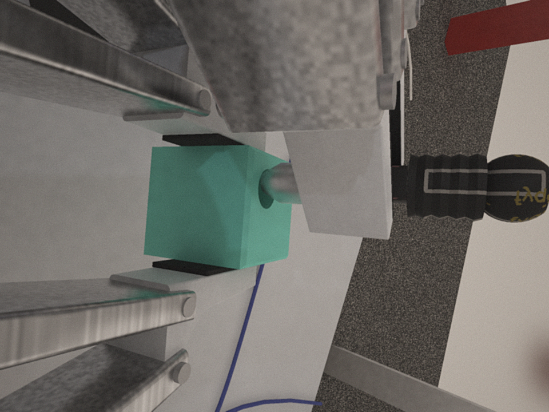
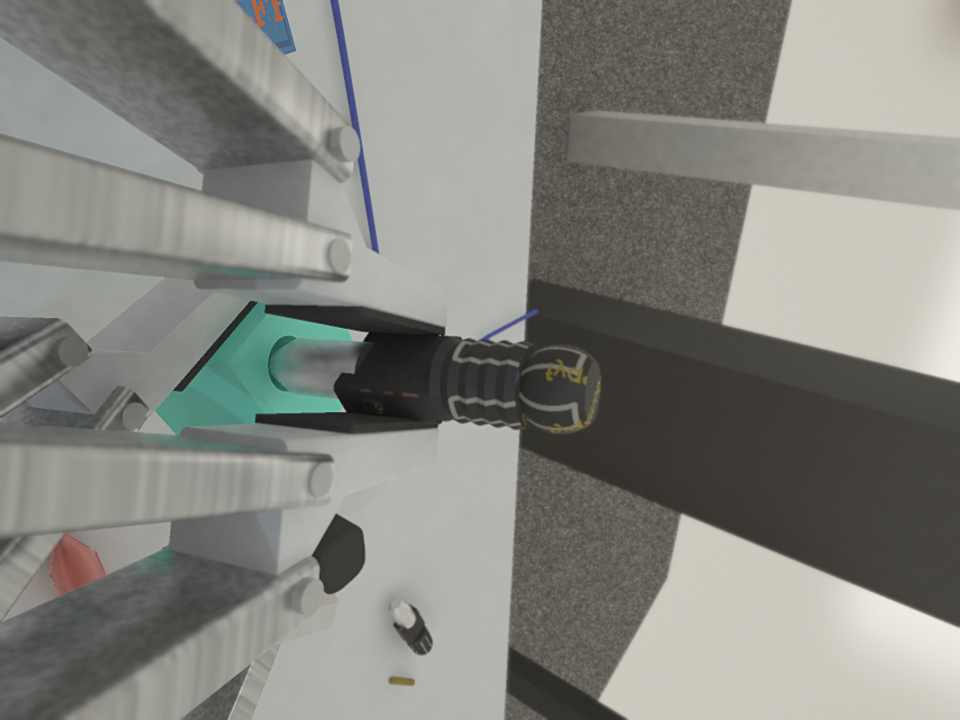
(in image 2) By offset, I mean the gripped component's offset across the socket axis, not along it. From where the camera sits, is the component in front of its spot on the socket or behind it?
in front

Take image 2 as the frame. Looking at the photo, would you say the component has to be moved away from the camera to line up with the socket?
Yes
